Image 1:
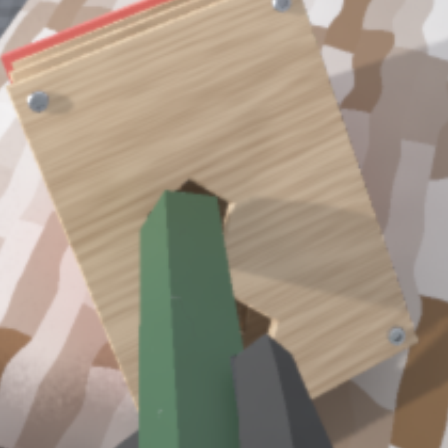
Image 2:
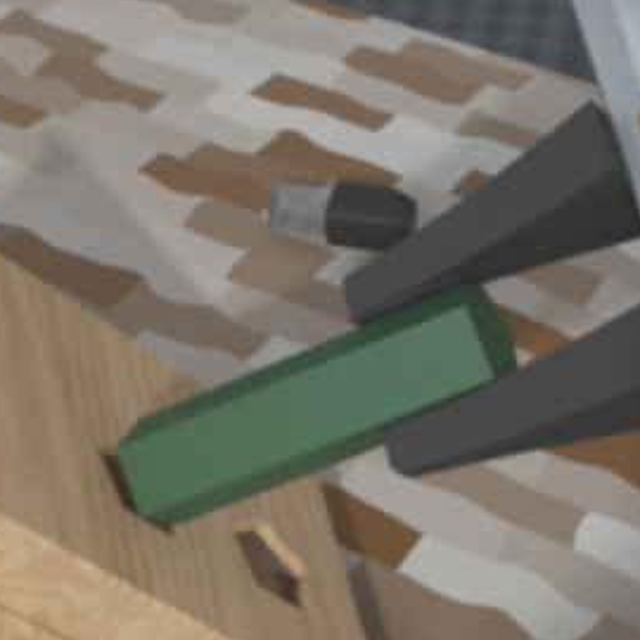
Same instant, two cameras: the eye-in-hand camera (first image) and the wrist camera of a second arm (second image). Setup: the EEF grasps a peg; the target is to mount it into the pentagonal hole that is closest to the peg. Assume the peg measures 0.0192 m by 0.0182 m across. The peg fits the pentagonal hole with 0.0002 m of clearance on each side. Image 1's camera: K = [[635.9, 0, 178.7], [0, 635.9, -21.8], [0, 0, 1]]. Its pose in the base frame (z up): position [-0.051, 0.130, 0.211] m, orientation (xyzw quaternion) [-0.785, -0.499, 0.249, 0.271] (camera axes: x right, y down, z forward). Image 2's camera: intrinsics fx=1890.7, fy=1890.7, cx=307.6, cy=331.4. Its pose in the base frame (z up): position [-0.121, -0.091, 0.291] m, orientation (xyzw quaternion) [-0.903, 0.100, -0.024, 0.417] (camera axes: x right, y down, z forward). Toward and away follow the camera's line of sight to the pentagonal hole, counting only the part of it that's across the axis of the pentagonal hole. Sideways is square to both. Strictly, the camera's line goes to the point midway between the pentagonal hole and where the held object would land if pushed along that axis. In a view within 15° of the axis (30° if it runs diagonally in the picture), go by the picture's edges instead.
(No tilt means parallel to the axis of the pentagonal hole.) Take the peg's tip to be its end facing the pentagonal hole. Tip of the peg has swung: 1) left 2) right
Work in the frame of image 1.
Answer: 2
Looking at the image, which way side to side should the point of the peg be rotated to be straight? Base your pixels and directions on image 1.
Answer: Left
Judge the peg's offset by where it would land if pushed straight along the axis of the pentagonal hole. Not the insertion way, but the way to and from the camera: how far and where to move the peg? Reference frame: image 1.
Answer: 3.1 mm farther from the camera
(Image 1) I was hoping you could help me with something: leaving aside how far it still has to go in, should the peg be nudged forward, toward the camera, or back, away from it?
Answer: back
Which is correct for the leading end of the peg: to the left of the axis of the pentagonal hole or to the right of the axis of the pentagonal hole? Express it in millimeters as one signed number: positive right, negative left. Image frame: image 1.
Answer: -1.7
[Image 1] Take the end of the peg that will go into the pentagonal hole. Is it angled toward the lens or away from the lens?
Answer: Toward the lens
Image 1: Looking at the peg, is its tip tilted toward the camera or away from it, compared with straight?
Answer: toward
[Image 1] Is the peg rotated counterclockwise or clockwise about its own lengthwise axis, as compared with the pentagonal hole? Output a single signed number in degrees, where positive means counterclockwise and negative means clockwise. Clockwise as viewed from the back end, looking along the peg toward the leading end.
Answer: +25
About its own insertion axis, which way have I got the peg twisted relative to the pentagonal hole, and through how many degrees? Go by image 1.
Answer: Counterclockwise, through 25 degrees.
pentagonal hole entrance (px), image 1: (192, 223)
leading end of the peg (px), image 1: (183, 223)
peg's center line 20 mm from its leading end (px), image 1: (190, 291)
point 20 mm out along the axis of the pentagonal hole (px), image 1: (215, 265)
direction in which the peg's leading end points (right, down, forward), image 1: [-0.05, -0.30, 0.95]
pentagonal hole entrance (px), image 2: (145, 487)
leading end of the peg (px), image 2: (150, 474)
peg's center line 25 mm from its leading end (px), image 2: (277, 424)
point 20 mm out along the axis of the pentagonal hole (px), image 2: (227, 416)
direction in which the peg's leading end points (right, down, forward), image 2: [-0.85, 0.36, 0.38]
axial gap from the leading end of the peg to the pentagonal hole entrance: 3.9 mm
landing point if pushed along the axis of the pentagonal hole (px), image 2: (134, 488)
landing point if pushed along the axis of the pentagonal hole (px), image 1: (180, 216)
